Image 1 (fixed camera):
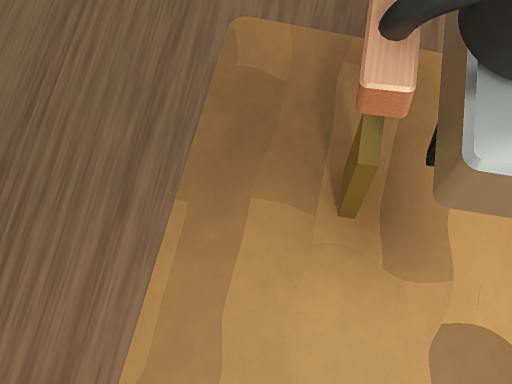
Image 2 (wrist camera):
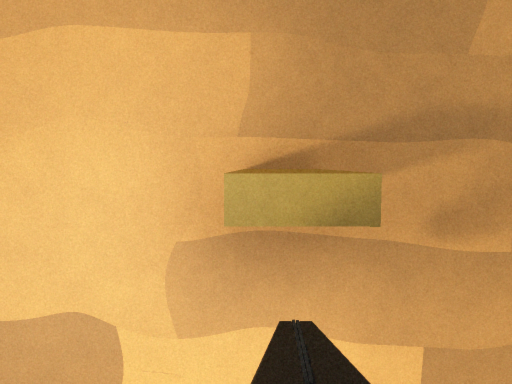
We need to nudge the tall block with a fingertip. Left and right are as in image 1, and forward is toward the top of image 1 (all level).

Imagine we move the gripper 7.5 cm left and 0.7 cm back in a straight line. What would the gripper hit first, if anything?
The tall block
